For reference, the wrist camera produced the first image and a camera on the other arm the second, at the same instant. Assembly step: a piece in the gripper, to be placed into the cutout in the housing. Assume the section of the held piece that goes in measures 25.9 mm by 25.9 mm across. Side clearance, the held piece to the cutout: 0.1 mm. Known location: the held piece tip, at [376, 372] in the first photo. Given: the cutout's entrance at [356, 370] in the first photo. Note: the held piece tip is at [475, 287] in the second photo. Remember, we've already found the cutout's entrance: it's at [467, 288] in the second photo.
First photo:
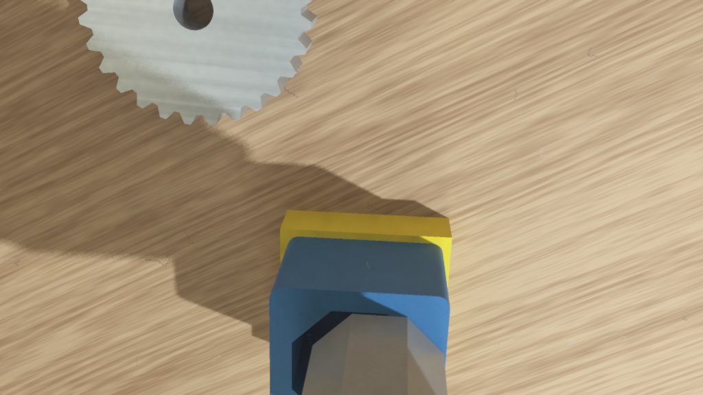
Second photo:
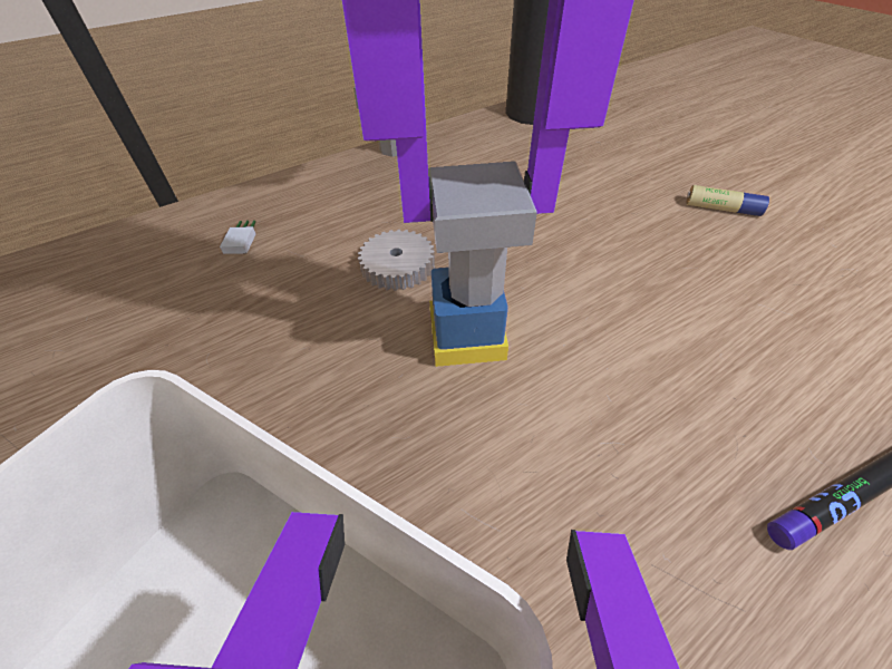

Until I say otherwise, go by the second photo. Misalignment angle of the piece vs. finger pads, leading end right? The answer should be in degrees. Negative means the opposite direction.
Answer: 1
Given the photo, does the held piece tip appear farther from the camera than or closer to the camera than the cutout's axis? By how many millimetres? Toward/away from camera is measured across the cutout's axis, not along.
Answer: 1 mm farther
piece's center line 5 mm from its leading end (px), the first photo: [375, 387]
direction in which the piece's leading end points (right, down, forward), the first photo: [0.07, -0.34, 0.94]
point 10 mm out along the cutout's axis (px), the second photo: [468, 273]
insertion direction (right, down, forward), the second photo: [0.02, 0.67, 0.74]
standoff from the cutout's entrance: 0 mm
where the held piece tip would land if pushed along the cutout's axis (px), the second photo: [475, 288]
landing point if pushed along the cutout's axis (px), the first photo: [376, 371]
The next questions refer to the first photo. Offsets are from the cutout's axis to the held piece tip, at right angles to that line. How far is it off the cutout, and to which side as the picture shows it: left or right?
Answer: 4 mm to the right
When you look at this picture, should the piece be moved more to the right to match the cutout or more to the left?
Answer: left
